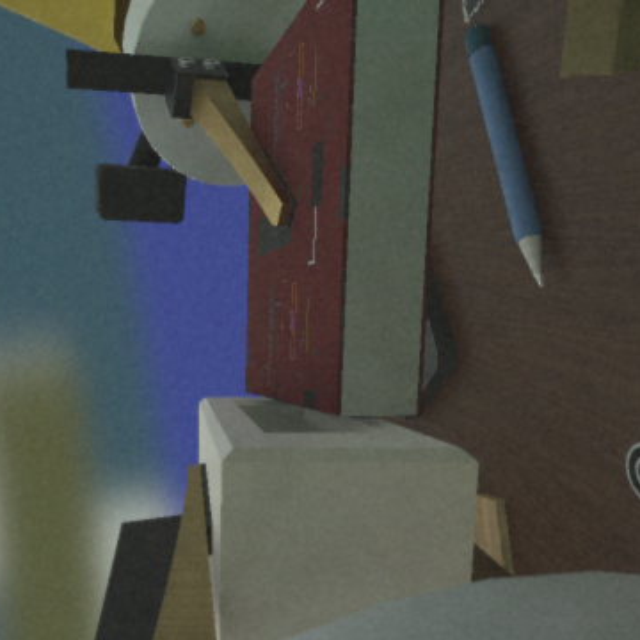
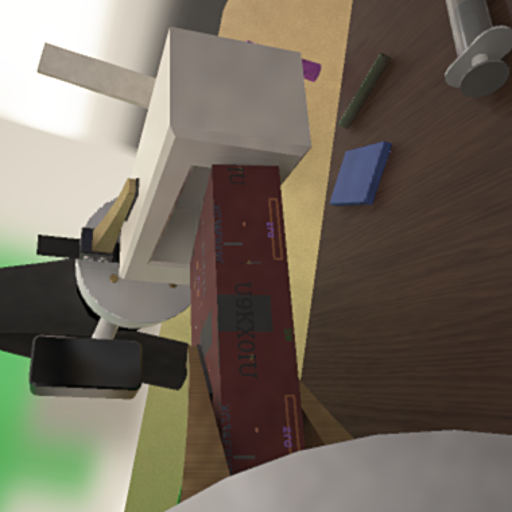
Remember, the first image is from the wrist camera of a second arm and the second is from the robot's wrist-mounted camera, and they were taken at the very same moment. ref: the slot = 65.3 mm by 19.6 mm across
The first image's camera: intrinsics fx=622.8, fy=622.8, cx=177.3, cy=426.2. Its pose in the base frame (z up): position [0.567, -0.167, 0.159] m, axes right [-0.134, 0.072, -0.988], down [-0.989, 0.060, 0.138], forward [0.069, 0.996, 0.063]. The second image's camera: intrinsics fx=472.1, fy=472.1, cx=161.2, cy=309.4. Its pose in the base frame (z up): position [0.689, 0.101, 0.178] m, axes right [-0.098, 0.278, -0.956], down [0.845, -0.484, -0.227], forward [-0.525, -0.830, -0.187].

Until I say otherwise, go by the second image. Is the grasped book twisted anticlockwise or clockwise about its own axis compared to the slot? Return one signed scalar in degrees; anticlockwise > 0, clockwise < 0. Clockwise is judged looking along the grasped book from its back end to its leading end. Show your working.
Across its leading end, its midline runs from x=198, y=222 to x=253, y=223
Matched to the slot, that would run from x=199, y=220 to x=251, y=226
So it's rolled about 10° anticlockwise
So: 10
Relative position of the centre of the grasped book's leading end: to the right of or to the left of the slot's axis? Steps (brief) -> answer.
Leading end at x=225, y=223, slot at x=196, y=228
Gap along the axis ≈ 1.9 mm
Pushed straight in, it lands at x=225, y=218
Its miss has a component of 29.9 px to the right
Scale that way ≈ 2.94 px/mm
Offset = 29.9 / 2.94 = 10.2 mm
So: right
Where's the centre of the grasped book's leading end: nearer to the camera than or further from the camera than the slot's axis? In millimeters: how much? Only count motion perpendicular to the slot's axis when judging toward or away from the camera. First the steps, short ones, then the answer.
The second image: leading end at x=225, y=223, slot at x=196, y=228
The first image: leading end at x=316, y=401, slot at x=291, y=412
Let g be the gap along the axis, d the offset away from the second image's camera, and s the offset to the right in the second image
s ≈ 10.2 mm
In the second image it looks -1.3 mm out along the axis: 0.88 g + 0.48 d - 0.02 s = -1.3
In the first image it looks 2.9 mm out along the axis: 0.99 g - 0.09 d + 0.05 s = 2.9
Solving: g = 1.9 mm, d = -5.8 mm
So: nearer, 5.8 mm
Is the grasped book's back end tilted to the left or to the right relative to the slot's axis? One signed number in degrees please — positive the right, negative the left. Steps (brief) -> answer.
Leading end at x=225, y=223
50 mm back along its center line: x=232, y=370
If it were straight, that would be at x=231, y=370
The difference has a component of 1.0 px to the right
At about 3.37 px/mm, that's 1.0 / 3.37 = 0.3 mm
Its back end leans asin(0.3 / 50) = 0° that way
So: 0
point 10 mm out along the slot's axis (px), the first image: x=292, y=370
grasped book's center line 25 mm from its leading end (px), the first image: x=319, y=299
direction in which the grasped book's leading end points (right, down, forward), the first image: [-0.01, 0.99, 0.13]
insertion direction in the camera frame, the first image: [0.00, 0.99, 0.13]
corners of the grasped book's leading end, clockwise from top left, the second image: x=211, y=163, x=278, y=164, x=235, y=263, x=189, y=263
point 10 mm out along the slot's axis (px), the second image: x=196, y=254
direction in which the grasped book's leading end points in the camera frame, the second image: [0.00, -0.95, 0.33]
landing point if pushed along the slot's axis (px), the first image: x=316, y=409
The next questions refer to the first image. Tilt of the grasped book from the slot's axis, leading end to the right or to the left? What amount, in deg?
0°
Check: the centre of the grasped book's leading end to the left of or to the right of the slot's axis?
right
